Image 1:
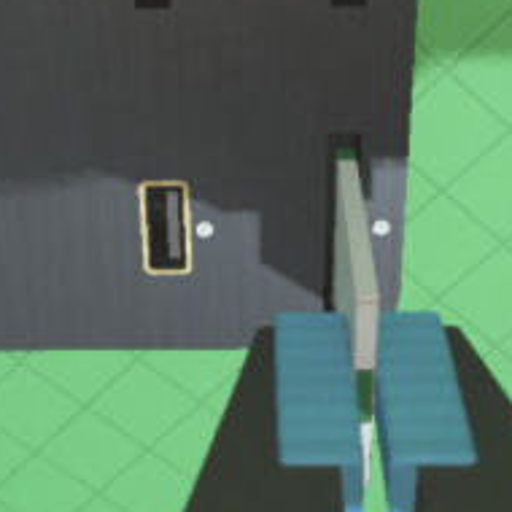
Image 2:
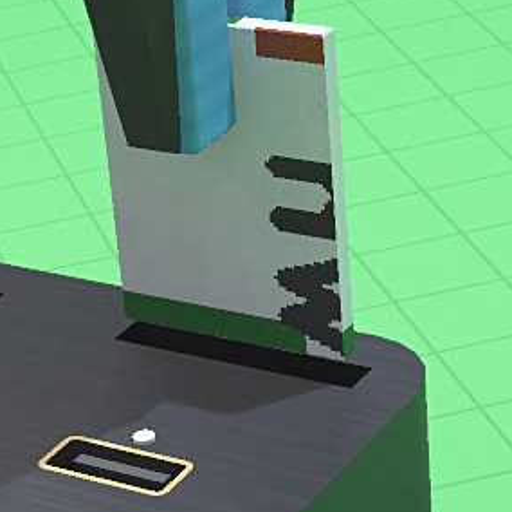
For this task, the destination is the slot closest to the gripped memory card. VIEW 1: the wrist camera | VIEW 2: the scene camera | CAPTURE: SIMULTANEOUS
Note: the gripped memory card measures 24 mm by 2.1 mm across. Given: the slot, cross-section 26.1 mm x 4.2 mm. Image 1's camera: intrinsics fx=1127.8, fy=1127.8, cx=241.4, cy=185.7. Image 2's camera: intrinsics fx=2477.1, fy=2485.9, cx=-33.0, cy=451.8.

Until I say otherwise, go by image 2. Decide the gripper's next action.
It's lined up and straight, so guide it straight in.
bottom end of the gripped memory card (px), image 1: (342, 234)
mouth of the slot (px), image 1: (341, 226)
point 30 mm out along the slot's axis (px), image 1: (361, 374)
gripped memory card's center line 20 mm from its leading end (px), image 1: (354, 328)
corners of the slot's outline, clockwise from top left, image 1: (327, 133), (362, 133), (355, 312), (323, 312)
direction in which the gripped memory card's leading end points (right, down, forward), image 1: [0.01, -0.47, 0.88]
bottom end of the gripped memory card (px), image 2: (237, 335)
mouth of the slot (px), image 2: (240, 353)
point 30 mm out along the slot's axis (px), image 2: (213, 58)
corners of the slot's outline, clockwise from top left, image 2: (113, 339), (136, 320), (372, 367), (351, 388)
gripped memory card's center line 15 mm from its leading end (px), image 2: (224, 191)
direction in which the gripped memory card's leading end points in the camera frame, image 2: [0.13, 0.86, 0.50]
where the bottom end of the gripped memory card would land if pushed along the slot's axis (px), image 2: (239, 353)
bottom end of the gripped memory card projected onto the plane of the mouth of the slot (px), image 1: (341, 226)

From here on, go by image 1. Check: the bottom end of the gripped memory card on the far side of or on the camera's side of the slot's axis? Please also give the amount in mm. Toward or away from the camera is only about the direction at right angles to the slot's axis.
0.1 mm to the camera's side
